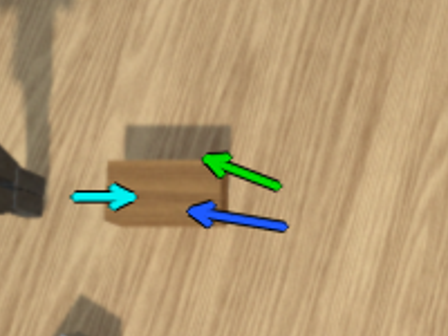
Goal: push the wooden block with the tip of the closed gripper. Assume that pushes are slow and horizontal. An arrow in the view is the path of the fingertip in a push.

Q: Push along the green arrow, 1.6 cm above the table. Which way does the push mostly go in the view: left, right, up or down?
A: left

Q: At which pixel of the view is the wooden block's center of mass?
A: [169, 194]

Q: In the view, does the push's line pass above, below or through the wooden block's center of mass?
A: Above it

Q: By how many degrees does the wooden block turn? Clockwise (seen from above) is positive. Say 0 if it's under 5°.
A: -13
